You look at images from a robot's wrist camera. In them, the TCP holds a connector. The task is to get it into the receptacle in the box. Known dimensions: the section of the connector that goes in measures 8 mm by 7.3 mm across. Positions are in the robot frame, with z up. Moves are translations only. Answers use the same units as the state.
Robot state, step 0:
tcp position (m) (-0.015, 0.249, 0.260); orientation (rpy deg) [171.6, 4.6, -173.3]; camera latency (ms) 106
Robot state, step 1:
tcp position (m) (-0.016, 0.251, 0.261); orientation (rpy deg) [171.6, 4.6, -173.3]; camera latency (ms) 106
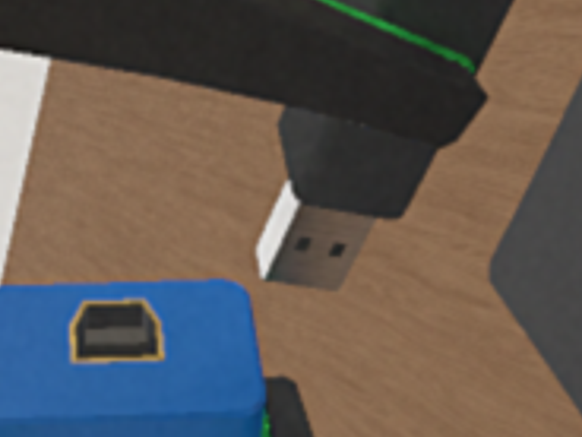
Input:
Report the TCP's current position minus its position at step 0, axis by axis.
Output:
(-0.001, 0.002, 0.001)
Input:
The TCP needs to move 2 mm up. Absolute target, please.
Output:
(-0.016, 0.251, 0.263)
